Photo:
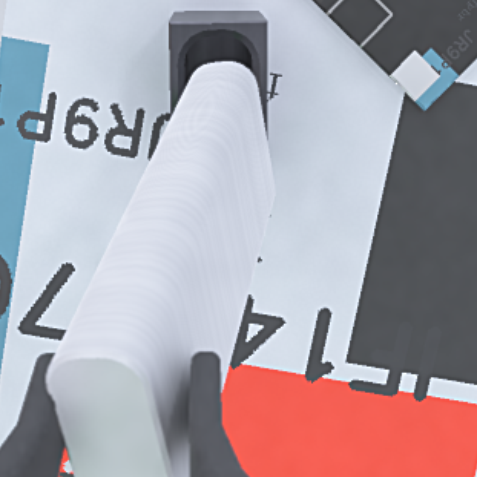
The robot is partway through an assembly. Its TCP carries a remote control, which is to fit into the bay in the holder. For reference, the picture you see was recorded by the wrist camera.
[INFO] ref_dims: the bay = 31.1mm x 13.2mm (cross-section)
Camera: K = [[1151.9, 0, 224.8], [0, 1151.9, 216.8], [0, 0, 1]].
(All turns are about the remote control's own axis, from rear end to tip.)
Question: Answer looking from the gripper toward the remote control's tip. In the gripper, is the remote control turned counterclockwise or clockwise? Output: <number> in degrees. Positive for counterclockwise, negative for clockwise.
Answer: 10

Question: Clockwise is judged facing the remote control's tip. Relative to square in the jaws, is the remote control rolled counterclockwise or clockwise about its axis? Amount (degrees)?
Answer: clockwise, 10 degrees

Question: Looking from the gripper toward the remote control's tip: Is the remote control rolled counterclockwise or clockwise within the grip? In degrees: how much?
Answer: counterclockwise, 10 degrees
